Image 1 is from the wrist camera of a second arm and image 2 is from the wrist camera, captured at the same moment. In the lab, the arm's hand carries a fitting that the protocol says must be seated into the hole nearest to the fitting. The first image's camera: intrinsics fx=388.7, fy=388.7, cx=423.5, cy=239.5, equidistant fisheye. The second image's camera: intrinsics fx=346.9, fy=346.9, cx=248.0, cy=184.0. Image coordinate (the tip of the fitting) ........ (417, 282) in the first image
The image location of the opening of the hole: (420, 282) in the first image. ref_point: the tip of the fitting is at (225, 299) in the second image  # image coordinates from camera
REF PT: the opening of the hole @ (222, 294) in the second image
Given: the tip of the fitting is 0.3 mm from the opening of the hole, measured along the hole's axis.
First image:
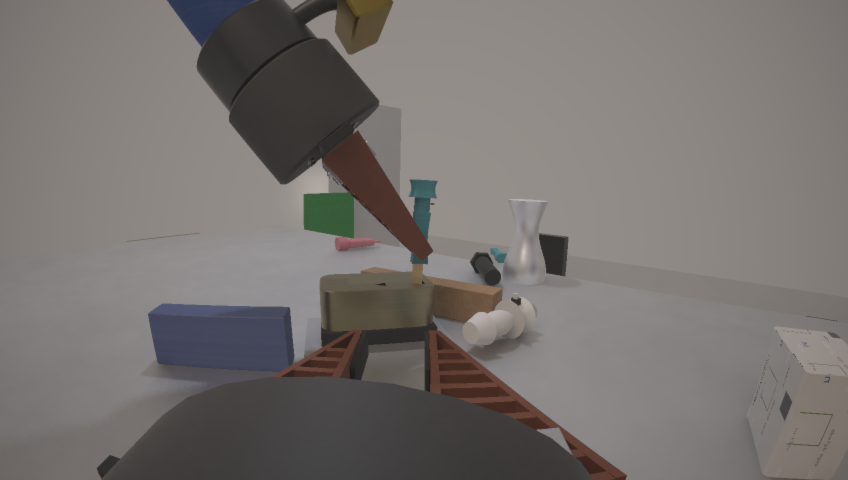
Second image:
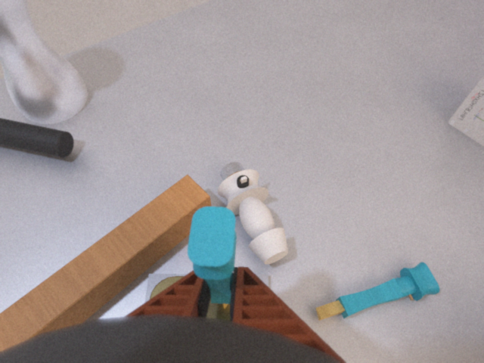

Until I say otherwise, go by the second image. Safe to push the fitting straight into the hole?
No. Tilt the fitting's upper end 3° down in the image, pivoting on its tip. Roll it 3° counterclockwise, as seen from its upper end. Move the fitting 0.13 cm left and 0.23 cm up in the image. Then slide it straight in.
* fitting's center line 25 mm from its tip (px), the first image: (419, 246)
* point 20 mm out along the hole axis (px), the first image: (421, 253)
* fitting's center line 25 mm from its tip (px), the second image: (221, 282)
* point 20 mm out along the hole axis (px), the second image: (220, 282)
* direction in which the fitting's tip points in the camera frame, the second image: [0.00, 0.55, 0.84]
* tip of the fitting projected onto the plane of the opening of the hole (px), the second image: (225, 299)
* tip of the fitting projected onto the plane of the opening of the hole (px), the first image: (417, 283)
